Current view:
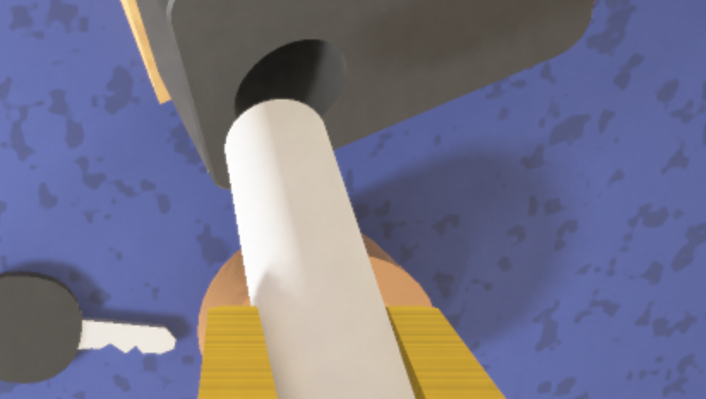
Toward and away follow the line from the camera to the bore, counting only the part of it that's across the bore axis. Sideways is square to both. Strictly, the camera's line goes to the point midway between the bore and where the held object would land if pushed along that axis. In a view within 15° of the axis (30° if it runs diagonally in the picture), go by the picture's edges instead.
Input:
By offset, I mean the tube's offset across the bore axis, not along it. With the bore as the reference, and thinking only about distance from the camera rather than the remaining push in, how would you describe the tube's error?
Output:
Closer to the camera than the target
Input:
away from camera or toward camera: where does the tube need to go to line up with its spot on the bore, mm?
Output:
away from camera, 6.6 mm
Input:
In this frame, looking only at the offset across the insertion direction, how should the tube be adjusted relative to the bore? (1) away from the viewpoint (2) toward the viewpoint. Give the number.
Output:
1
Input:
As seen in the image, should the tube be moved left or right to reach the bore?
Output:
Right
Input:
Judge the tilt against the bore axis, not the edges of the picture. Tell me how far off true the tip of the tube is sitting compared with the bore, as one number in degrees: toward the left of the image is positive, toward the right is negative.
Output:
-8°
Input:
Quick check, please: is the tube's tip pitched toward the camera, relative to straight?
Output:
No
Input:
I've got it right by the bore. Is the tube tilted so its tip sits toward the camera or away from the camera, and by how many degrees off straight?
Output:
Tip away from the camera, 18°
